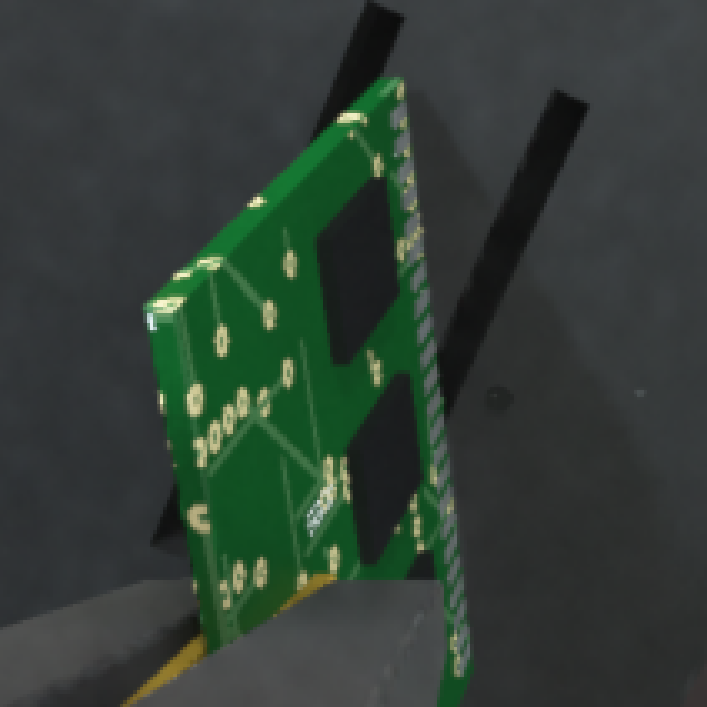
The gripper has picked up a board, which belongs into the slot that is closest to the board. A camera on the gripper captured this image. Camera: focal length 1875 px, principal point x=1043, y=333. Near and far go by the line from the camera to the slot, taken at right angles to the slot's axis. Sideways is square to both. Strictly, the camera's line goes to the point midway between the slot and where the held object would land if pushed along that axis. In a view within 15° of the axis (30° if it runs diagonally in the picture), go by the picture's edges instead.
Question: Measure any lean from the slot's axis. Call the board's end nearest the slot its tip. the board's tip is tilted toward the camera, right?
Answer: no

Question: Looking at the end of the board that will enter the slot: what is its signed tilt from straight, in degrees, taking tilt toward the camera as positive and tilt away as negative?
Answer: -2°

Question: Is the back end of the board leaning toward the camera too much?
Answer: Yes

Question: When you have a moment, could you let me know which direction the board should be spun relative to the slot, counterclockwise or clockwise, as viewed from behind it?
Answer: Clockwise
